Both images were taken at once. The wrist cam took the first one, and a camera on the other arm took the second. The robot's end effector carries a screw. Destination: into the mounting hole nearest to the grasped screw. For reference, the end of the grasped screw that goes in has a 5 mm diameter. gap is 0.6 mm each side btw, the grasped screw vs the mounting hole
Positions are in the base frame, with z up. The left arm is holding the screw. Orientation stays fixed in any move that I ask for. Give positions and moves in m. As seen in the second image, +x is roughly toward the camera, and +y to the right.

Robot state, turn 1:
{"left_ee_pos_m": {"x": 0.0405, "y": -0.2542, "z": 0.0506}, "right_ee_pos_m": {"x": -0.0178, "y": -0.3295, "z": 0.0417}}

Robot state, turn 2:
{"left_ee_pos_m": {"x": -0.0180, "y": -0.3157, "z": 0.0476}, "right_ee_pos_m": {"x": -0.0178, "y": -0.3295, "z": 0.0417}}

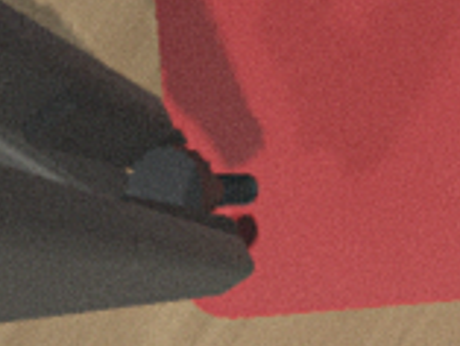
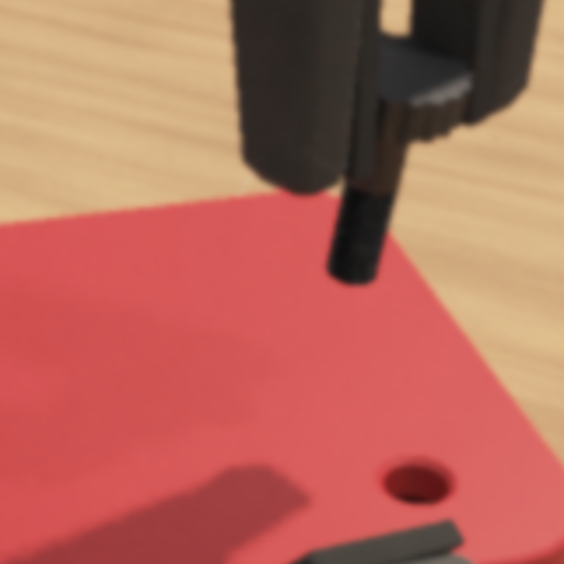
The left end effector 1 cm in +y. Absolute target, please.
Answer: {"x": -0.0180, "y": -0.3057, "z": 0.0476}

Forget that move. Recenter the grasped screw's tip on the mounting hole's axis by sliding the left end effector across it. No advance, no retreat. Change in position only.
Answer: {"x": 0.0078, "y": 0.0067, "z": 0.0000}
